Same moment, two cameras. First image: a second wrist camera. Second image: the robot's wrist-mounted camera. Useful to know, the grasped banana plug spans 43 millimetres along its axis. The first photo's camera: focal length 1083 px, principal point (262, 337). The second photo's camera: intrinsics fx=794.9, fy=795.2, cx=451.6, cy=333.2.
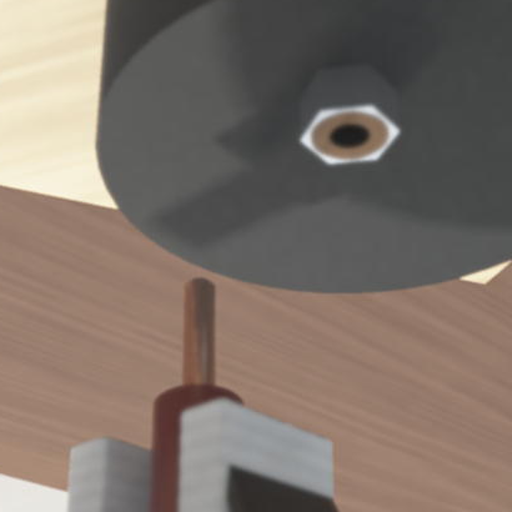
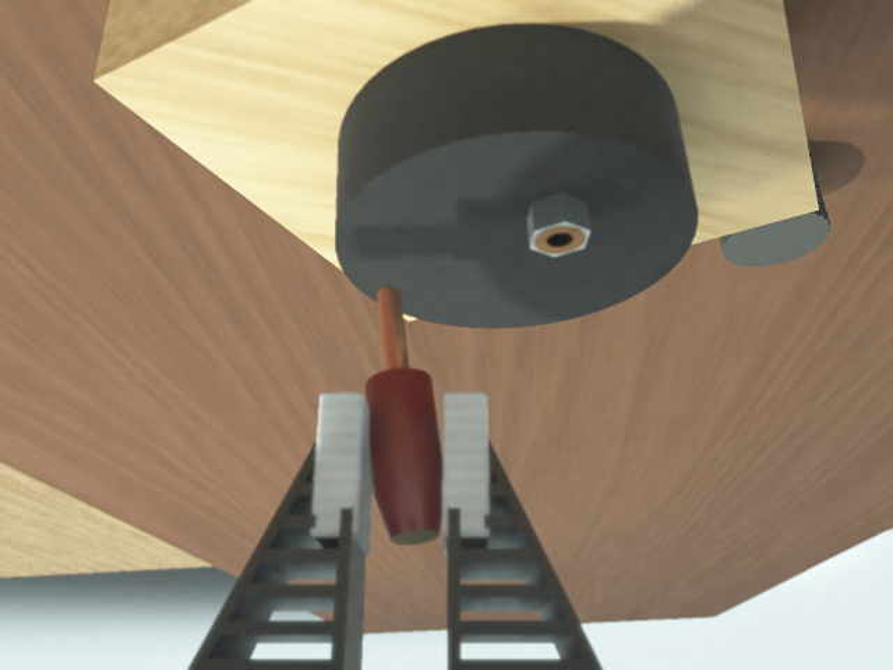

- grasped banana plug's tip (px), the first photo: (199, 284)
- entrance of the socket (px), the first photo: (349, 135)
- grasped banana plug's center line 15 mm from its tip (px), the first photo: (198, 385)
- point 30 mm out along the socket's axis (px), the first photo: (363, 387)
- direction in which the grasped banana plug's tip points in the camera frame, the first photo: [-0.03, -0.83, 0.55]
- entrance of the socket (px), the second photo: (559, 239)
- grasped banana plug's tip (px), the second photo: (388, 290)
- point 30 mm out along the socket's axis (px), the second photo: (579, 409)
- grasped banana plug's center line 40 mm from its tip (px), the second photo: (412, 518)
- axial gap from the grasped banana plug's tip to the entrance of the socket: 4.8 mm
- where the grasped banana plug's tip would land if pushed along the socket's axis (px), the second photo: (388, 265)
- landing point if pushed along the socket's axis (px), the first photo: (200, 251)
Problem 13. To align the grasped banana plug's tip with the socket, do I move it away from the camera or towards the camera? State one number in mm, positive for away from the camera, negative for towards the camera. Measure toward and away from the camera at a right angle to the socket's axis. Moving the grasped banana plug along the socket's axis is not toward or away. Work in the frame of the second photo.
-5.1
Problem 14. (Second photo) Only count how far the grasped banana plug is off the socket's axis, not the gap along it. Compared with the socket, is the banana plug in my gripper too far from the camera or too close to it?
It's too far from the camera.
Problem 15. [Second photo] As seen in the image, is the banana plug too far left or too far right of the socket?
Too far left
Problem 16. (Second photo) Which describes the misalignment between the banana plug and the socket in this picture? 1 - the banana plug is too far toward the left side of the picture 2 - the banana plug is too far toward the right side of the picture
1
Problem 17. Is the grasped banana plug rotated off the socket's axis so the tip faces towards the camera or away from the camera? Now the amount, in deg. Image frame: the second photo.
away, 4°
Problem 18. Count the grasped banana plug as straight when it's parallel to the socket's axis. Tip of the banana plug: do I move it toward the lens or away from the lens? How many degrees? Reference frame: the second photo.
Toward the lens, 4°
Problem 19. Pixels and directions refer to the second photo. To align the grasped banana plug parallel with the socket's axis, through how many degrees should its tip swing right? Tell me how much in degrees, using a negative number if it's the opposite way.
5
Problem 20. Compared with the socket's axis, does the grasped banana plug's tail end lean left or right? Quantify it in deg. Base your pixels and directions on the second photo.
right, 5°
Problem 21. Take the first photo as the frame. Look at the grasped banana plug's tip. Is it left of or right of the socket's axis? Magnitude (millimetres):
left, 17.8 mm
